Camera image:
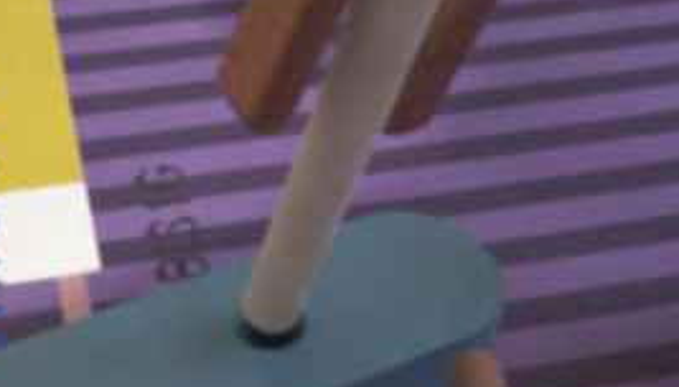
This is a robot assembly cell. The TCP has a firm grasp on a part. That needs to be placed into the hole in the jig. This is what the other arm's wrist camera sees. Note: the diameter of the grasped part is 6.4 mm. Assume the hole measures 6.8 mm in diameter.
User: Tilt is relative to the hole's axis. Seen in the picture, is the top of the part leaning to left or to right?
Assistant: right

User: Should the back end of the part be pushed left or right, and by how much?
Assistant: Left, 13°

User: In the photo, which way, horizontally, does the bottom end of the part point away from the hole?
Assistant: Left

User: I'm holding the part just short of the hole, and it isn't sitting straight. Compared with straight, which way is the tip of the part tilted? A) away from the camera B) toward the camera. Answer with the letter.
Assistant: A

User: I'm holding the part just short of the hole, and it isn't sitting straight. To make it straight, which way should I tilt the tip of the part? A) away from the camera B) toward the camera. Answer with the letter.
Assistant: B
